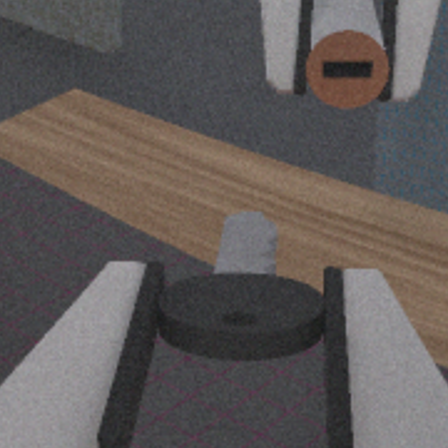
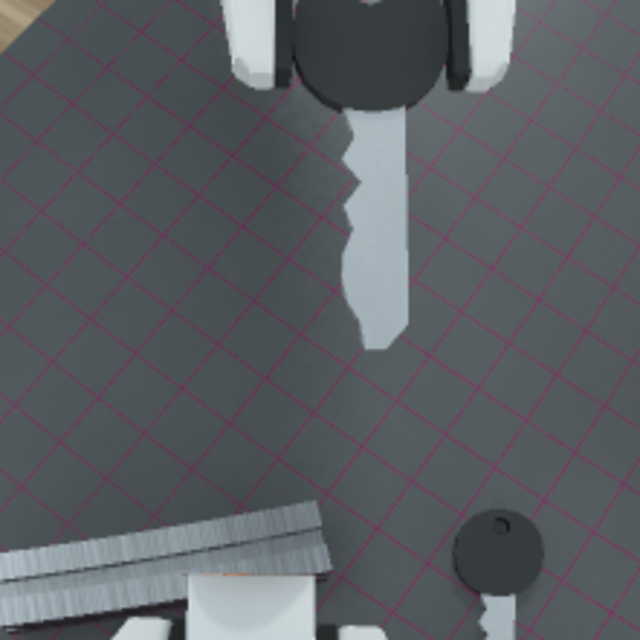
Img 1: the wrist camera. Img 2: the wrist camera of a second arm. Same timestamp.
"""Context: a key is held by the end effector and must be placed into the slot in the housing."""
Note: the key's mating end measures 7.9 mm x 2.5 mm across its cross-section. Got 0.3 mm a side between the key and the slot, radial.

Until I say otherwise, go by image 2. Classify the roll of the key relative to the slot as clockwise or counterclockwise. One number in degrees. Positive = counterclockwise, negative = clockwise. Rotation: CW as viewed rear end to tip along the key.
0.0
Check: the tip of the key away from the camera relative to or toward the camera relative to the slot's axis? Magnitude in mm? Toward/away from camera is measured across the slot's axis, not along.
Away, 16.4 mm
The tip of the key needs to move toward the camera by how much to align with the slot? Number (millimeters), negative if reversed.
16.4
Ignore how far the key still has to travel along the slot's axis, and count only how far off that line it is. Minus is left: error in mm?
13.4 mm
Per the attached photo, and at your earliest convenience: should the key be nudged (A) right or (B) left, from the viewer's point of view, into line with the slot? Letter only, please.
B
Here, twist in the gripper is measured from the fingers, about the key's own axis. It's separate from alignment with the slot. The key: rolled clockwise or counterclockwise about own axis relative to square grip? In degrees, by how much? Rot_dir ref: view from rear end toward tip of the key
0.0 degrees
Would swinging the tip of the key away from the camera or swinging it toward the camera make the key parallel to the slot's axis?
Toward
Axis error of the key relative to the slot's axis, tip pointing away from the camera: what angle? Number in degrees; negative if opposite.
7.6
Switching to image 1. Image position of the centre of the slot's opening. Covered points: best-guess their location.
(347, 69)
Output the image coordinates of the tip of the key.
(253, 219)
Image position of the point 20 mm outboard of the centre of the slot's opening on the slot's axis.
(352, 109)
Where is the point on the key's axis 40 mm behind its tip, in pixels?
(240, 321)
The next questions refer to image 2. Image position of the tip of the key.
(373, 350)
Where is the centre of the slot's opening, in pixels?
(250, 576)
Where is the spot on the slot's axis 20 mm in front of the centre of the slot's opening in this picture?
(251, 382)
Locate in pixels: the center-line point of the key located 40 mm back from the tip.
(369, 21)
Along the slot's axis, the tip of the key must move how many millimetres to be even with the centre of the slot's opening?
26.7 mm
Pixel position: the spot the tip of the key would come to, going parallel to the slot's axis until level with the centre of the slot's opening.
(378, 580)
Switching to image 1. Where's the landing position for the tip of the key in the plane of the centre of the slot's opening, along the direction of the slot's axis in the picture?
(260, 153)
